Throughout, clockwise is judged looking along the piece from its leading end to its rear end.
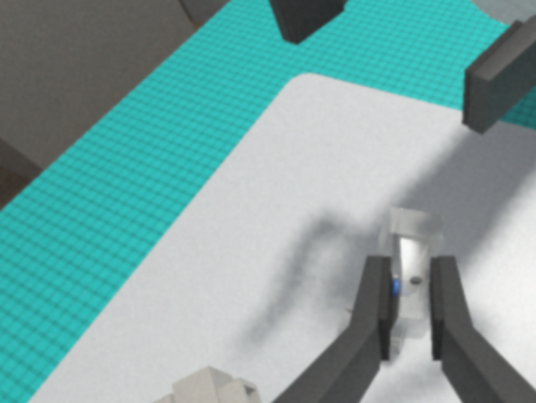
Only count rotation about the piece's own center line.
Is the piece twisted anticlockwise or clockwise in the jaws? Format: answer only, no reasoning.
Anticlockwise

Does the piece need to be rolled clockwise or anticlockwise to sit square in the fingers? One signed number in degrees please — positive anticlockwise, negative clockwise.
-14
